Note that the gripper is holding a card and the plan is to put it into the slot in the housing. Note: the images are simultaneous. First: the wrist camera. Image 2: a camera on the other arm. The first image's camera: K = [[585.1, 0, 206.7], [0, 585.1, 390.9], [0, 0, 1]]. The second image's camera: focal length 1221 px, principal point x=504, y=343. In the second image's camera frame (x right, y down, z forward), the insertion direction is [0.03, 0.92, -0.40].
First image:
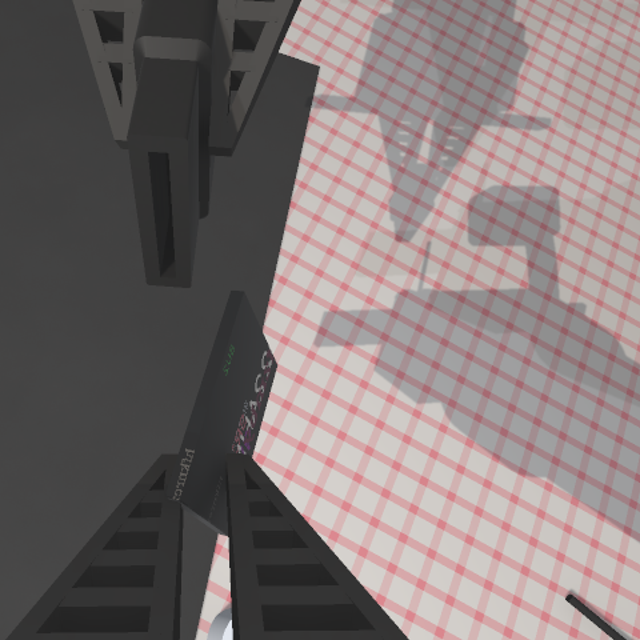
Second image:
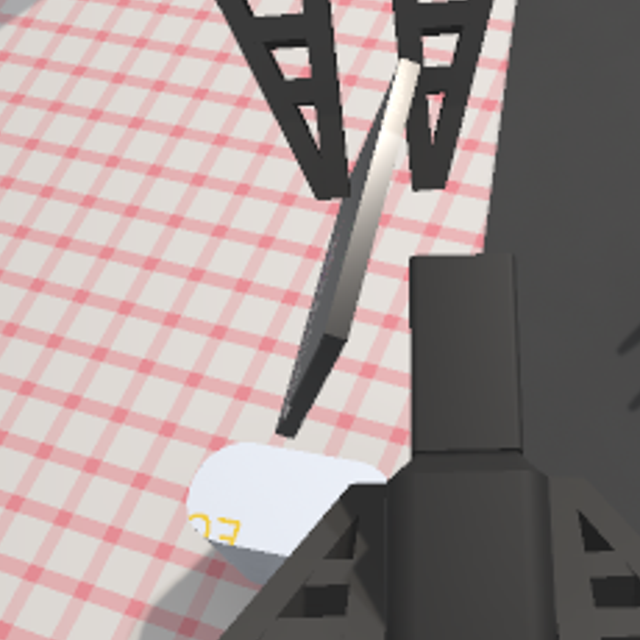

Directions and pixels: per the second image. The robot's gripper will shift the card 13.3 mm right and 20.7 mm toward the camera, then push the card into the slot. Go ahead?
No. Swing the card's rear end 12.0° left and 5.1° toward the camera, pivoting on its leading end. Turn it 18.3° clockwise, as seen from its rear end. Then make that move, and push it straight in.
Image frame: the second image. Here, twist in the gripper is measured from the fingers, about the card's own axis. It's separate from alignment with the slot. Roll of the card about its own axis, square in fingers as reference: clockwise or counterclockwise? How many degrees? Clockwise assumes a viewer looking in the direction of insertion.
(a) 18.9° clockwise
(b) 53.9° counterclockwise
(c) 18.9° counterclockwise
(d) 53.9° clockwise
c
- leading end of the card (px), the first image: x=257, y=330
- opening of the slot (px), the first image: x=163, y=223
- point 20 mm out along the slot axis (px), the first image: x=144, y=348
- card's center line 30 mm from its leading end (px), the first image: x=205, y=506
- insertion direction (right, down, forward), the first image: [0.09, -0.89, 0.44]
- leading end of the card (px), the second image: x=307, y=392
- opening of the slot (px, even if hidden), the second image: x=464, y=340
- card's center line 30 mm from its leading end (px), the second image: x=376, y=143
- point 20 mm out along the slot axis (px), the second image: x=459, y=124
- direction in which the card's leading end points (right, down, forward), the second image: [-0.16, 0.86, -0.49]
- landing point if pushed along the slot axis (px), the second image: x=306, y=429
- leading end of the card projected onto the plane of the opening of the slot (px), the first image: x=258, y=311
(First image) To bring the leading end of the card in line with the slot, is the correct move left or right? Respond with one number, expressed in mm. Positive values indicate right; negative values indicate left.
-15.5
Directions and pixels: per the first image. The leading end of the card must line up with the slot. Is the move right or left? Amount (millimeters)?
left, 15.5 mm
